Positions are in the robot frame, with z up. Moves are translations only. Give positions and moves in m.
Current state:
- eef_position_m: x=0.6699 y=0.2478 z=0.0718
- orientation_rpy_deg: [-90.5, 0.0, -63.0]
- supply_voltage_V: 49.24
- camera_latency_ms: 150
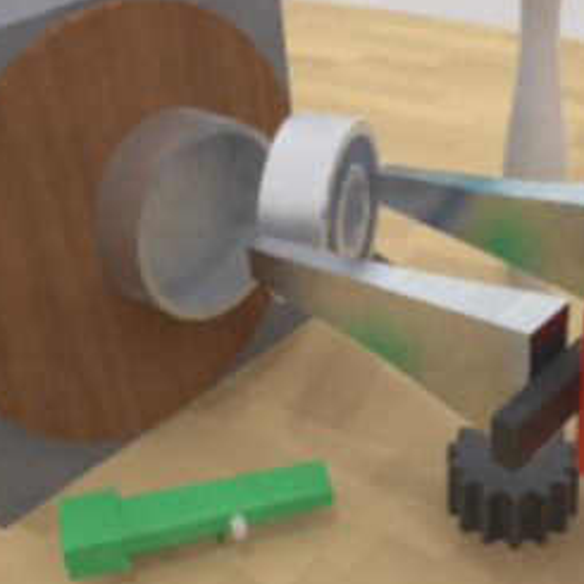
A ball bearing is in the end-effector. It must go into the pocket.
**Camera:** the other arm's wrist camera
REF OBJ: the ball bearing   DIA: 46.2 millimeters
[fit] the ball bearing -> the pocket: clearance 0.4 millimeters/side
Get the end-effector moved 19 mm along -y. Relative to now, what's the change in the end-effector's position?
x=0.0000 y=-0.0190 z=0.0000
